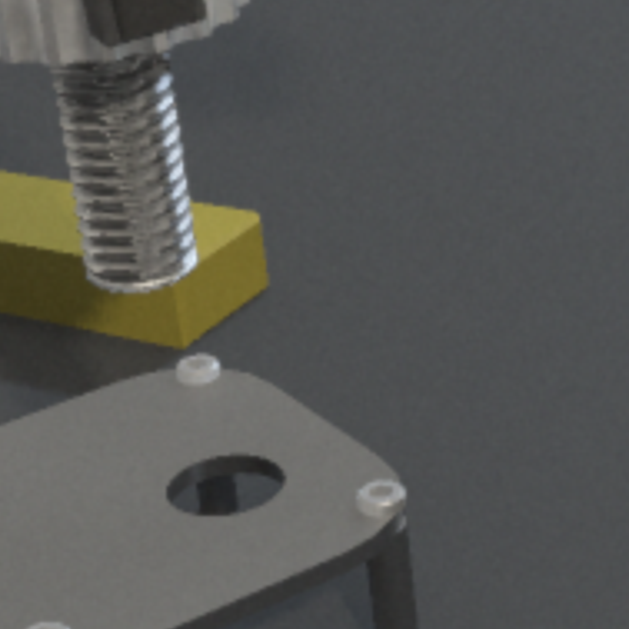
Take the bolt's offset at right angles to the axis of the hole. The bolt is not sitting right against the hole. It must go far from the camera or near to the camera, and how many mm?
Far from the camera, by 5.1 mm.
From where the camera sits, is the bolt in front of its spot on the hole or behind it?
in front
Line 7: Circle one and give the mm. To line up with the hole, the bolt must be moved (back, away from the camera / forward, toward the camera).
Back, away from the camera, 5.1 mm
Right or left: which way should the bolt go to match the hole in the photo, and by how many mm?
Right, 5.1 mm
